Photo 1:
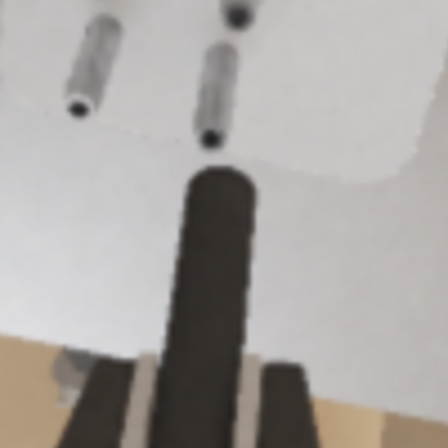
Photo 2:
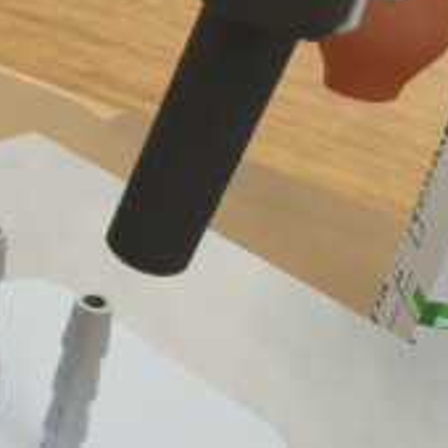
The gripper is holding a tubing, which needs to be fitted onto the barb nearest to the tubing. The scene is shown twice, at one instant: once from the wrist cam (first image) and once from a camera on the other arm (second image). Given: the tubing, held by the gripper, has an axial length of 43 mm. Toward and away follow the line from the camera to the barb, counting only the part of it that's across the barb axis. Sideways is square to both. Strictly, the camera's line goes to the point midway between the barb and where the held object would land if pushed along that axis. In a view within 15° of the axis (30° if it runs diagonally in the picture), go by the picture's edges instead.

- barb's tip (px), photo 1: (210, 139)
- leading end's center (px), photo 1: (221, 192)
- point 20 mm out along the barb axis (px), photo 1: (197, 227)
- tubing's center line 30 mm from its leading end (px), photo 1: (199, 384)
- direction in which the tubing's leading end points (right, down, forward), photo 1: [0.02, -0.70, 0.72]
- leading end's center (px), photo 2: (146, 250)
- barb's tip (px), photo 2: (94, 301)
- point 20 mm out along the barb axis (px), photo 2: (137, 118)
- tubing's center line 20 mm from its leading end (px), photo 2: (229, 69)
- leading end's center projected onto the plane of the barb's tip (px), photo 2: (131, 308)
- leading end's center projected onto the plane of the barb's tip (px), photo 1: (225, 164)
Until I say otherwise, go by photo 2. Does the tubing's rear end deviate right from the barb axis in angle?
yes
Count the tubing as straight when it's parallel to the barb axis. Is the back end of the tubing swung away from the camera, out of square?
No
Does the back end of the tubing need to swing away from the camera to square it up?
Yes
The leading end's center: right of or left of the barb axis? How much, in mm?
right, 3.5 mm
